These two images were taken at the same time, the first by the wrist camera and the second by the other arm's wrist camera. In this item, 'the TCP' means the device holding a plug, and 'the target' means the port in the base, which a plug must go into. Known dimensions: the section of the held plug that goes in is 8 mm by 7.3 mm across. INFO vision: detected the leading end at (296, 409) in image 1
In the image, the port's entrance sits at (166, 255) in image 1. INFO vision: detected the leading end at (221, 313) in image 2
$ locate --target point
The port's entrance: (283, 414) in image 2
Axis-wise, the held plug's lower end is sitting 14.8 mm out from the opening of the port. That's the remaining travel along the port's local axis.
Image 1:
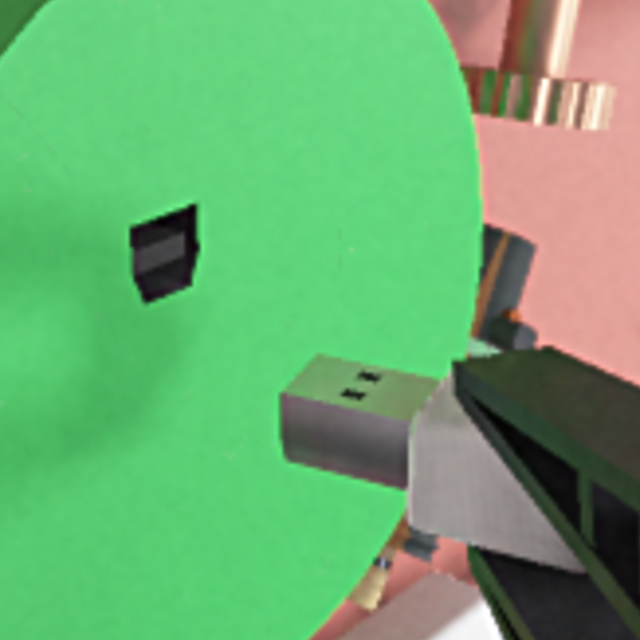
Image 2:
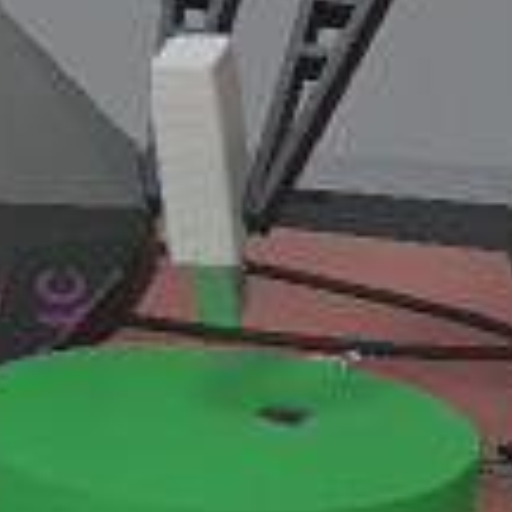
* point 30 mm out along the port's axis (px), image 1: (443, 338)
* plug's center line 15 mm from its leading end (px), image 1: (470, 449)
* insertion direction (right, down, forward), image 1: [-0.60, -0.20, 0.78]
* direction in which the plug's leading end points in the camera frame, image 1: [-0.82, -0.16, 0.55]
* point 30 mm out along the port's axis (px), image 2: (294, 227)
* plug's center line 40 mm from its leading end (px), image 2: (194, 82)
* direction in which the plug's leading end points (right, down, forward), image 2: [0.17, 0.89, 0.43]
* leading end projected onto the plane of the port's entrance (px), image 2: (216, 403)
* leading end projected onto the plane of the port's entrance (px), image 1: (172, 364)
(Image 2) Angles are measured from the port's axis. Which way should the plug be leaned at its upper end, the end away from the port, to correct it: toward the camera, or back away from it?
Back away from it
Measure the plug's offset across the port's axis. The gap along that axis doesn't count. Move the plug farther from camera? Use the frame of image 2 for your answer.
No
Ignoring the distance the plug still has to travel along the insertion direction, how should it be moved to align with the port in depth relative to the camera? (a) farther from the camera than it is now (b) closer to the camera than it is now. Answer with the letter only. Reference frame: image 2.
b
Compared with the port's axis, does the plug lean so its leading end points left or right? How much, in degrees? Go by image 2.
right, 8°
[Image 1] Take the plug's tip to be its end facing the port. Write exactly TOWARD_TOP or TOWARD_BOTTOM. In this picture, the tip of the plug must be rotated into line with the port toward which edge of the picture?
TOWARD_TOP
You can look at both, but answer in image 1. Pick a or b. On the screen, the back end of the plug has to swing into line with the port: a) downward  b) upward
a
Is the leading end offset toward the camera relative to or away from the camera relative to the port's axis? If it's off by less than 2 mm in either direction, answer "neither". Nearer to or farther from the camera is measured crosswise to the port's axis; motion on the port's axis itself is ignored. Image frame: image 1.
away
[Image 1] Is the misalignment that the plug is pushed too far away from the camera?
Yes
